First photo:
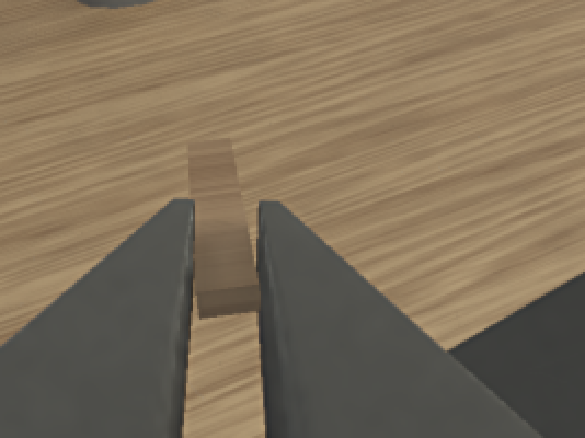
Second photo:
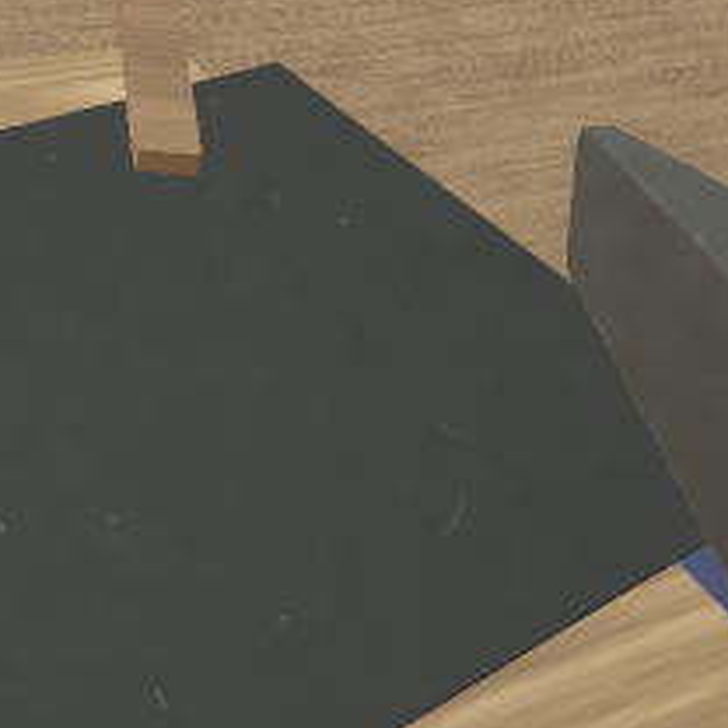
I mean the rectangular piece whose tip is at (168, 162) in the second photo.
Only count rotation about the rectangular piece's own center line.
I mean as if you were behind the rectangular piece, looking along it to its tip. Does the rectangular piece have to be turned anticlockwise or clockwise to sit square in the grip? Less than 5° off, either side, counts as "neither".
clockwise
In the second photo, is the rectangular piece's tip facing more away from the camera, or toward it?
toward
